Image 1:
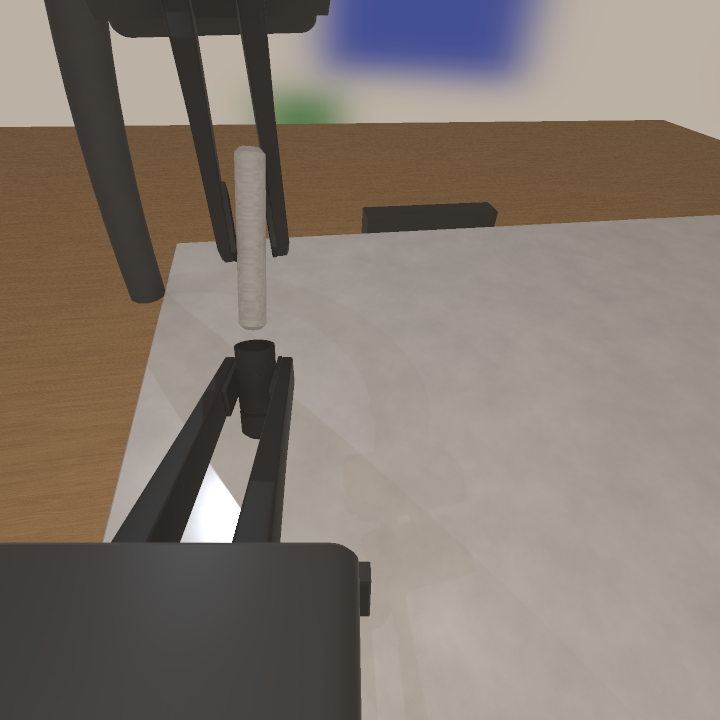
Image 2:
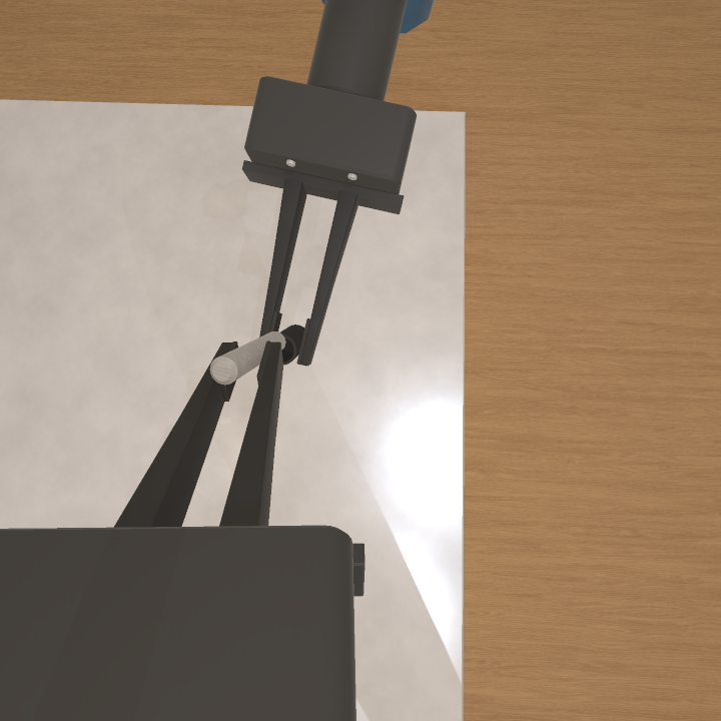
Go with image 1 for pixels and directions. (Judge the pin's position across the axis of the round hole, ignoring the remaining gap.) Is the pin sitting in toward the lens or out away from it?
in
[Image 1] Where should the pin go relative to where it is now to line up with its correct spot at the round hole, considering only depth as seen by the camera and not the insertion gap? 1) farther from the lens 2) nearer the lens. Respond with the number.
1
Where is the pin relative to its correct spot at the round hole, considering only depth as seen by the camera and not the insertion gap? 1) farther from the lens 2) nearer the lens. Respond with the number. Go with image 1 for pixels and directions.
2
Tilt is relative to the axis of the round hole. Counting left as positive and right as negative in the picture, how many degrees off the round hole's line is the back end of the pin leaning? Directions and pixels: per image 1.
-3°
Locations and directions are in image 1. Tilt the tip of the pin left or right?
Right
